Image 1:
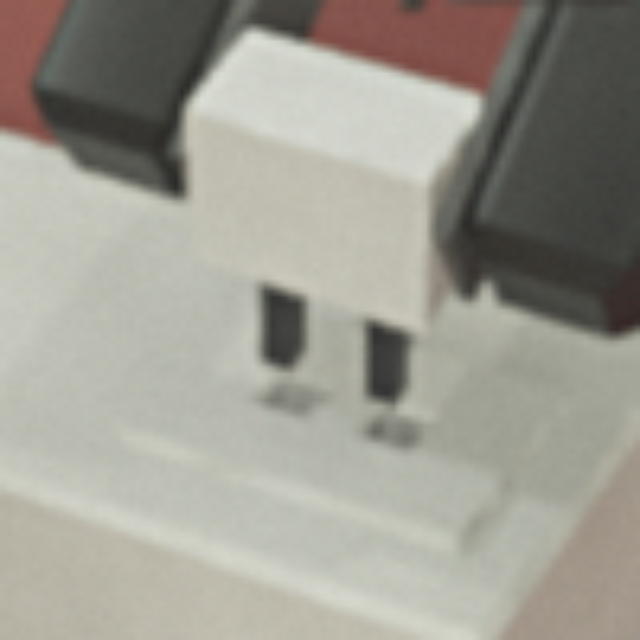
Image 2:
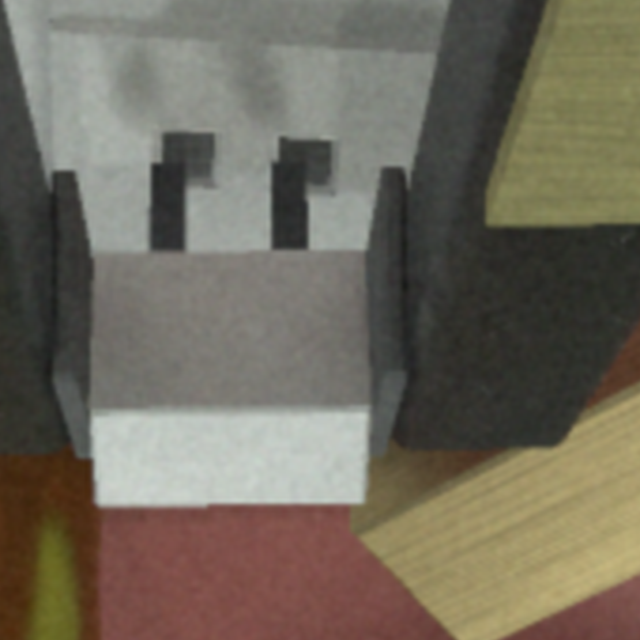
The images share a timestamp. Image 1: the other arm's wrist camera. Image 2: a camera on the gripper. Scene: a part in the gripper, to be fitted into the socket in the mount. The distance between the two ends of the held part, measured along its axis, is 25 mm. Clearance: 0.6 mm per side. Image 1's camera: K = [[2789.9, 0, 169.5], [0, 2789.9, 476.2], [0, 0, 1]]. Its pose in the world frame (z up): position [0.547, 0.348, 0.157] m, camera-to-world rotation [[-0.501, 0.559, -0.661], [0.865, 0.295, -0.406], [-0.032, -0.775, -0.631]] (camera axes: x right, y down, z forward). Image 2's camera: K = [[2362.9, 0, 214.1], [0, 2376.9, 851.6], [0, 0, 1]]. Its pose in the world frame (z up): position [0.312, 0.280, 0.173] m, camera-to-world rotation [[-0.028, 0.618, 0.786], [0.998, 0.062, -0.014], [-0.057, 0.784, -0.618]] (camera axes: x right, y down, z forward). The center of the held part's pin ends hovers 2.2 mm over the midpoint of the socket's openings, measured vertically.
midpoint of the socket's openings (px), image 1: (344, 408)
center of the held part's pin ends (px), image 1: (334, 375)
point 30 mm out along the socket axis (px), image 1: (348, 34)
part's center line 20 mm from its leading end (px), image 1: (336, 157)
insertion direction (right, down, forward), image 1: [0.03, 0.78, 0.63]
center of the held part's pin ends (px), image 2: (228, 175)
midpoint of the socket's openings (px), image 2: (245, 162)
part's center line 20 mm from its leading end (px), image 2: (230, 403)
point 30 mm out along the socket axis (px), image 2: (220, 466)
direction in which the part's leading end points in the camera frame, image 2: [0.00, -0.86, 0.51]
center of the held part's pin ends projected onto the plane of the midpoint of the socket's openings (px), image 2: (230, 155)
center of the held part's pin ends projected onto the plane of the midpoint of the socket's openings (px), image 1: (334, 400)
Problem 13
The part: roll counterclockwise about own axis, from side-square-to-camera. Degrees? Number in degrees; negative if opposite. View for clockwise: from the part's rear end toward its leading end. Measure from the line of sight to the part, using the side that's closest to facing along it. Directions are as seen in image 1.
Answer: -25.3
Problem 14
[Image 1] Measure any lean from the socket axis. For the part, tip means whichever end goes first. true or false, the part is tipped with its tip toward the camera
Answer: false
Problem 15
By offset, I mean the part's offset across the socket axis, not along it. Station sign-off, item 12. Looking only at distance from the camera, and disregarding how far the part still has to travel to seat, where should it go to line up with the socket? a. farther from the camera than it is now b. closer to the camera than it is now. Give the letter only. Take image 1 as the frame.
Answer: b
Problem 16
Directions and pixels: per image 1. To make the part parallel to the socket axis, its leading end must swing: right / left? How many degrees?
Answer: 0.0°
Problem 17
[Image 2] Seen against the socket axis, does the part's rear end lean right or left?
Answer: right
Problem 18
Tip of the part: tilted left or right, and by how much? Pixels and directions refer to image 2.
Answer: Left by 3.9°
